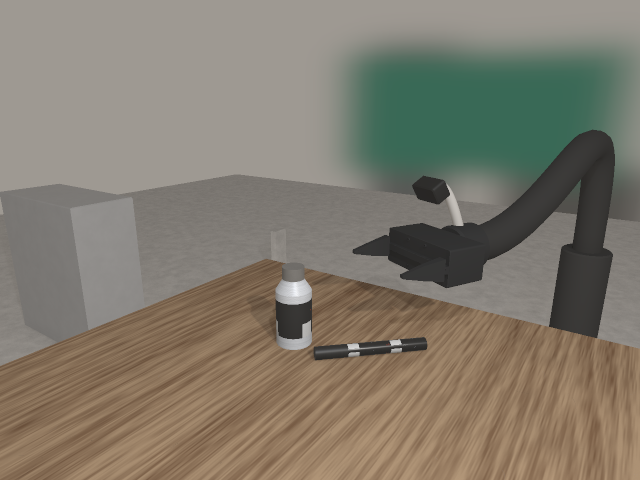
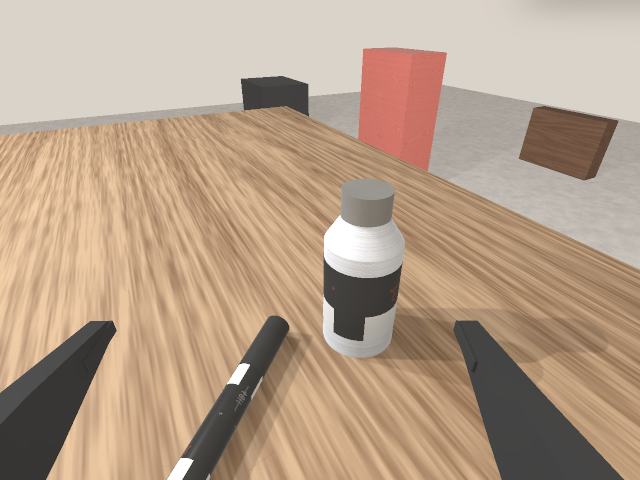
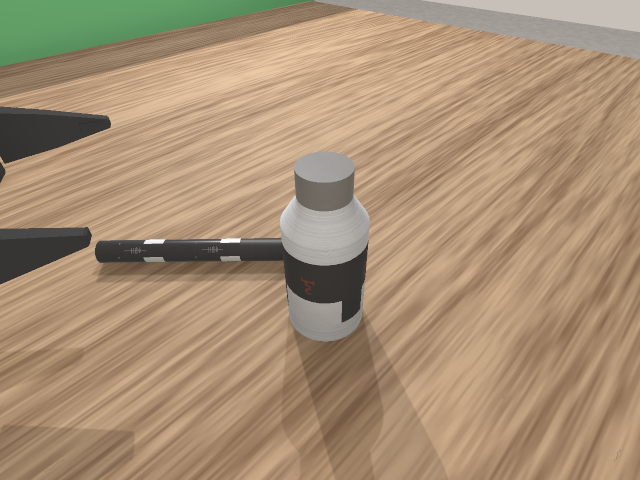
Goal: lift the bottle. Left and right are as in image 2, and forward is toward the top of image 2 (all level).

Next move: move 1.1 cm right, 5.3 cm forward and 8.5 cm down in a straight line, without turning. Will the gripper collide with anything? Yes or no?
Yes
